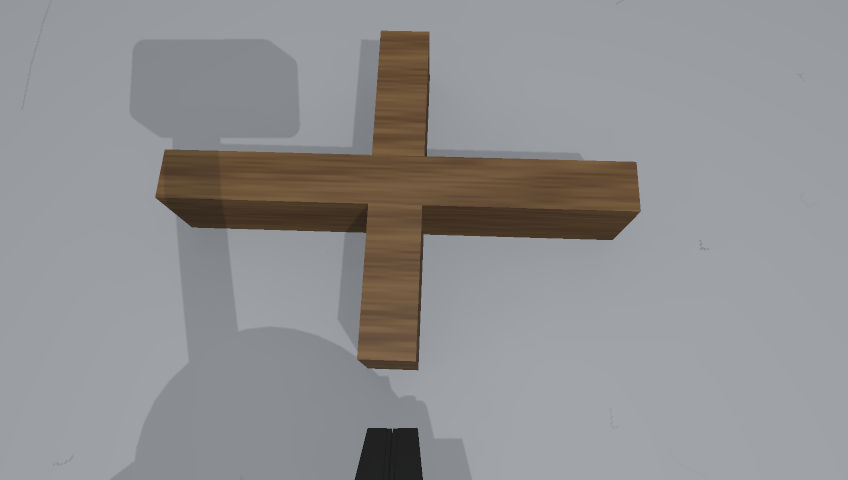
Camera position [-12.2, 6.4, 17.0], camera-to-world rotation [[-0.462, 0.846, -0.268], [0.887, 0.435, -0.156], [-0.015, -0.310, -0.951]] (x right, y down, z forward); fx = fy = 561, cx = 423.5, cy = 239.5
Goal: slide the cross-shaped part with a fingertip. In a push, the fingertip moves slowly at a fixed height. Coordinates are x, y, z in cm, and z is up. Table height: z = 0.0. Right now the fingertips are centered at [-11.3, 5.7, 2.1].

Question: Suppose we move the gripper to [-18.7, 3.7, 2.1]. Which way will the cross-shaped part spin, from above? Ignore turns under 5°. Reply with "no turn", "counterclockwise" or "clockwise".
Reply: counterclockwise

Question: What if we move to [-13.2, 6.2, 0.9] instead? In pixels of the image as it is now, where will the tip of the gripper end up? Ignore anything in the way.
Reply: [442, 389]

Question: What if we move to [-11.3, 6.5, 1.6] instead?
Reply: [421, 458]
